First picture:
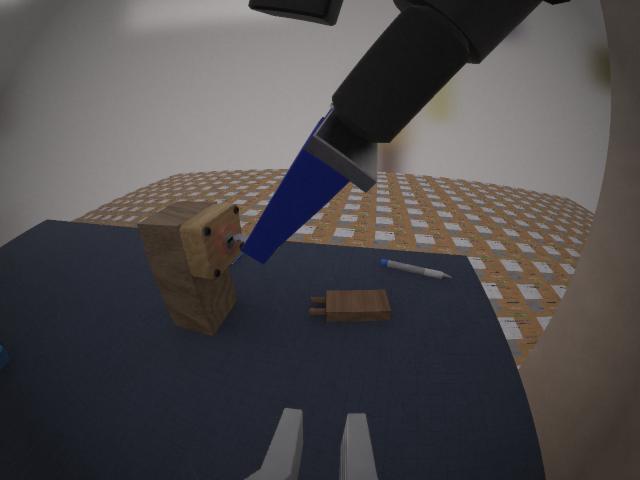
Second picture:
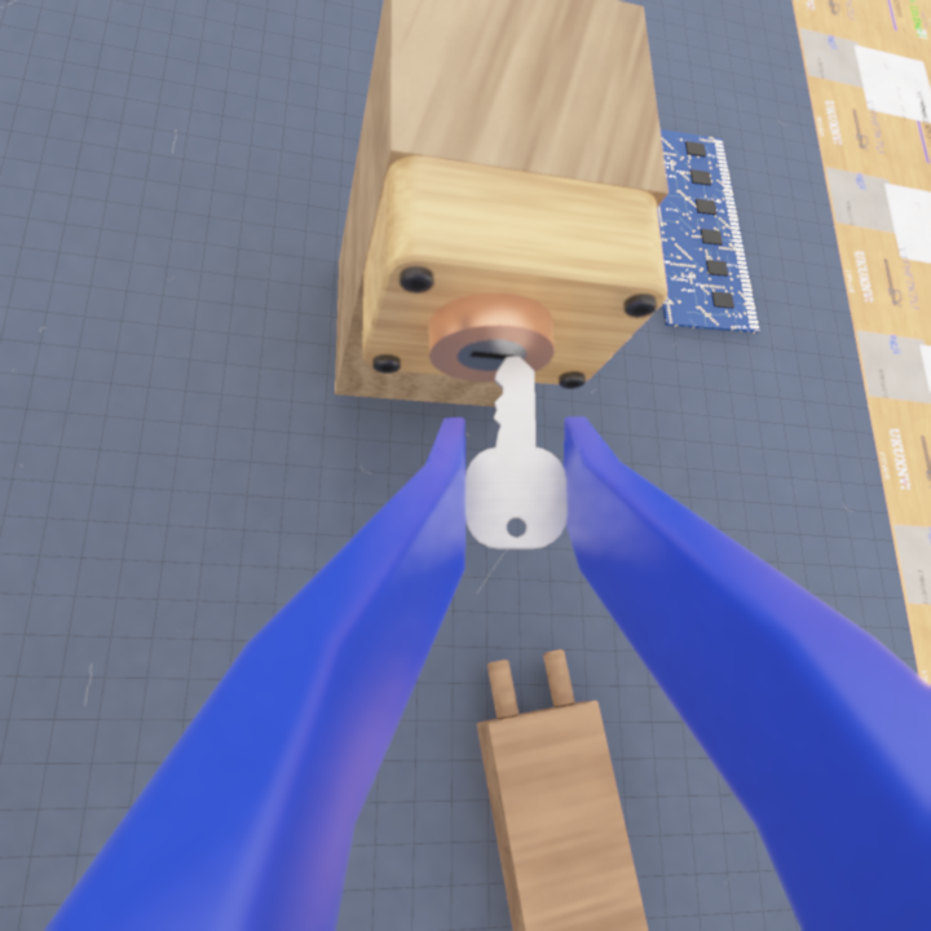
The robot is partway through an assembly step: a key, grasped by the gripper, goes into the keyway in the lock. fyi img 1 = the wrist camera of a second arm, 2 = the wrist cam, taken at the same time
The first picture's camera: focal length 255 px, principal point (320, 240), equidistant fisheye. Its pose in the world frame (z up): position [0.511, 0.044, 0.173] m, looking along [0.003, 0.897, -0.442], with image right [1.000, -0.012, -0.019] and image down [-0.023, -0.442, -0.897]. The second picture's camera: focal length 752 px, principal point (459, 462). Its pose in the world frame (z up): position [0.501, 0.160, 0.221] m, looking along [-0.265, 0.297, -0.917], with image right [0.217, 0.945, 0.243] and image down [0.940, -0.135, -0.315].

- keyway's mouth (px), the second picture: (491, 355)
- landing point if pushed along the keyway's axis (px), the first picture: (233, 237)
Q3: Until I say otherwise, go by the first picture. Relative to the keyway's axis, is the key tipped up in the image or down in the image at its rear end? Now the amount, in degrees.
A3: down, 7°
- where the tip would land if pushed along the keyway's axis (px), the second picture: (513, 357)
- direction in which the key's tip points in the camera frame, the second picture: [0.00, -0.98, 0.18]
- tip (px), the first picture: (233, 237)
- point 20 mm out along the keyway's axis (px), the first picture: (253, 241)
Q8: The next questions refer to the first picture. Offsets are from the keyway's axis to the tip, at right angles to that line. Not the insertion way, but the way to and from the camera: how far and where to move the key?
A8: 3.9 mm closer to the camera
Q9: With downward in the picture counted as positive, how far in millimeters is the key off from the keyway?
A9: -2.2 mm
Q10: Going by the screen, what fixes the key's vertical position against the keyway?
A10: Bring it lower
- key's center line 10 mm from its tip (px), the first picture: (244, 239)
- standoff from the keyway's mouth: 0.3 mm
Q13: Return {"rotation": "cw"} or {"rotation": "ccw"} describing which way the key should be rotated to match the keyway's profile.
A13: {"rotation": "cw"}
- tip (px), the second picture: (513, 358)
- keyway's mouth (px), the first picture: (230, 239)
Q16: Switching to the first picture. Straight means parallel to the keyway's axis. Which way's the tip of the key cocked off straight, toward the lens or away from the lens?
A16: Toward
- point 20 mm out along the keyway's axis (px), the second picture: (495, 449)
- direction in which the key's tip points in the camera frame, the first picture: [-0.98, -0.18, 0.10]
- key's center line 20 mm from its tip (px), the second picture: (514, 455)
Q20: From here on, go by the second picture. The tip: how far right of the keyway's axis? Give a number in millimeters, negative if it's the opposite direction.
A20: +4.3
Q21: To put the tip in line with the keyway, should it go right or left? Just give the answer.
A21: left
